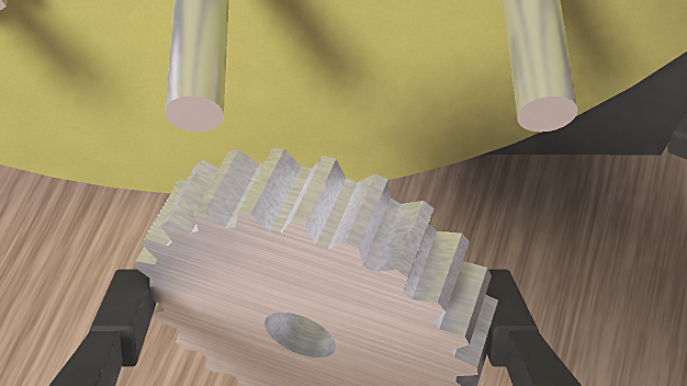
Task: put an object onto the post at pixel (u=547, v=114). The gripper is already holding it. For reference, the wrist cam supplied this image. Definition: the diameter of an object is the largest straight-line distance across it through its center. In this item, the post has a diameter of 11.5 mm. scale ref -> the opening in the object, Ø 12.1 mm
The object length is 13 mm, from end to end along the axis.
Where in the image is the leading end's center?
(326, 274)
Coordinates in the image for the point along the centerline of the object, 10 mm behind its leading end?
(305, 322)
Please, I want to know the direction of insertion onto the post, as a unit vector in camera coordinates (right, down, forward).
[0.00, -0.90, 0.44]
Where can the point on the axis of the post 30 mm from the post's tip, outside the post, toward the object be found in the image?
(566, 249)
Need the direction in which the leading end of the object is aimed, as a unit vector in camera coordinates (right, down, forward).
[0.35, -0.78, 0.52]
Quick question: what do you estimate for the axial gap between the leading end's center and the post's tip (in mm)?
40.4 mm
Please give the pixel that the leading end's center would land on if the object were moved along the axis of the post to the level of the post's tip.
(324, 80)
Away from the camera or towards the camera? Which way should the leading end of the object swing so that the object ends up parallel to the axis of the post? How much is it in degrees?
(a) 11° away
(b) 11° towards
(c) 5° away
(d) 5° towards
b
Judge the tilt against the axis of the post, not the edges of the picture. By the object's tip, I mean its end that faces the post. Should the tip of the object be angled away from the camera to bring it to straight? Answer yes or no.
no
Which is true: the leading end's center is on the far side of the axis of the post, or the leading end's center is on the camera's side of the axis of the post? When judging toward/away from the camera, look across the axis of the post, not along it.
Camera's side
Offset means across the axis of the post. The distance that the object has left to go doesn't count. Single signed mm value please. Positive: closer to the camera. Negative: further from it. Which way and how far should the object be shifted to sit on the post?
-18.1
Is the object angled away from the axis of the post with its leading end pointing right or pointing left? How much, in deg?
Right, 19°
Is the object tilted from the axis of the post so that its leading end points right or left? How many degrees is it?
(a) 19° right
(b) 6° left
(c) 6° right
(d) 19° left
a
